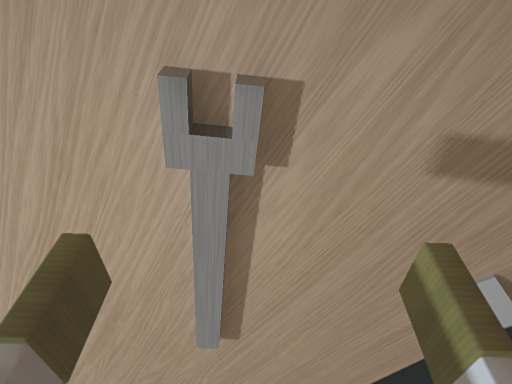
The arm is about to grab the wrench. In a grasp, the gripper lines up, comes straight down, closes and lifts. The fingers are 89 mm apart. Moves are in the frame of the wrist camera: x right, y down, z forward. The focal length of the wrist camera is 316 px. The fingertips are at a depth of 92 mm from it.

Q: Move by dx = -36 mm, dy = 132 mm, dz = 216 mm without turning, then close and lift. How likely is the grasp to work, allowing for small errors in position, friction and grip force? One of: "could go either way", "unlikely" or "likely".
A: unlikely

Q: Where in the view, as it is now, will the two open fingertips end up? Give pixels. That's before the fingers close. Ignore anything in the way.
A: [173, 347] and [264, 350]

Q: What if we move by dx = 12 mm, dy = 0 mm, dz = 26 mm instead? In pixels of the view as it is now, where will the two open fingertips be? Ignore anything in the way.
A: [170, 244] and [407, 250]

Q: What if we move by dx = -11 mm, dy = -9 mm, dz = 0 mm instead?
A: [66, 229] and [371, 237]

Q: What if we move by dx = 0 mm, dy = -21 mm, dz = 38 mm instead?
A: [148, 188] and [363, 194]
